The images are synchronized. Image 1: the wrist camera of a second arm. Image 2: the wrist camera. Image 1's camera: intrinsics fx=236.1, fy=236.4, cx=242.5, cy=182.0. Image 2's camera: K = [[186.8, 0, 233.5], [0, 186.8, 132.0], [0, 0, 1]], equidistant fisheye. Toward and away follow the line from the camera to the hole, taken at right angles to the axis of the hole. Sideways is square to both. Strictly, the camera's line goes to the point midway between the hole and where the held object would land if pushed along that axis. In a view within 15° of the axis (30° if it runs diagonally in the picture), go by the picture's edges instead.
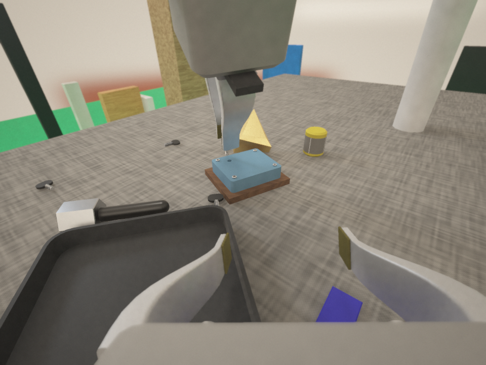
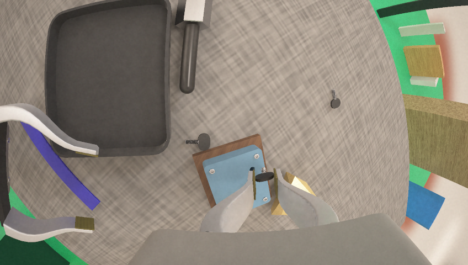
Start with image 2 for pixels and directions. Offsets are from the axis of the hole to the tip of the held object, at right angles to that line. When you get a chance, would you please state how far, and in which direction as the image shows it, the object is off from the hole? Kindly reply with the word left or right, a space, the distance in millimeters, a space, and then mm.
right 6.8 mm
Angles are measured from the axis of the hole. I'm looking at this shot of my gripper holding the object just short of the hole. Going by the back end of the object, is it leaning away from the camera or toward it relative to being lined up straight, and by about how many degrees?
Toward the camera, 16°
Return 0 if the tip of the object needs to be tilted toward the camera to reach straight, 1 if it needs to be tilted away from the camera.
0
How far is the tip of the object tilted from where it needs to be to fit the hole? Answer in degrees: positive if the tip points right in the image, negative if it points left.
+15°
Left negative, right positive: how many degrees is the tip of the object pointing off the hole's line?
15°
